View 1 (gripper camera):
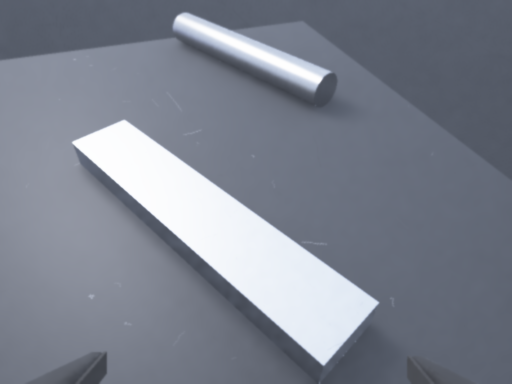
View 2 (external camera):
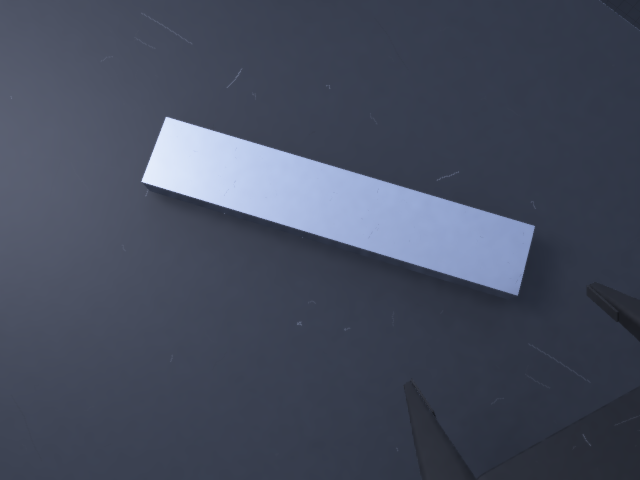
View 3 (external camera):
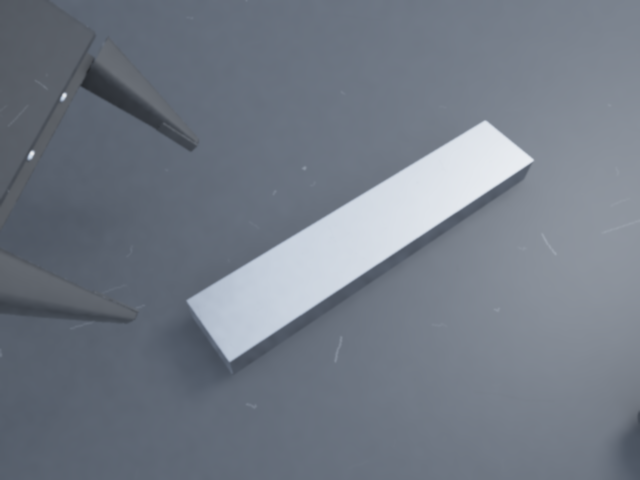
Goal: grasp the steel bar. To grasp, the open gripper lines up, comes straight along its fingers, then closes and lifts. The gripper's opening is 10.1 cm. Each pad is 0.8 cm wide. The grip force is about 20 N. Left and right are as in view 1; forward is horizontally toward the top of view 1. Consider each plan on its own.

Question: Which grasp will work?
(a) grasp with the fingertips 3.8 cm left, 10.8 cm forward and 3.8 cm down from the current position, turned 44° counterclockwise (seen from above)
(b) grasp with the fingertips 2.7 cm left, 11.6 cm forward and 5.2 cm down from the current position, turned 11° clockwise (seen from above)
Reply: (a)
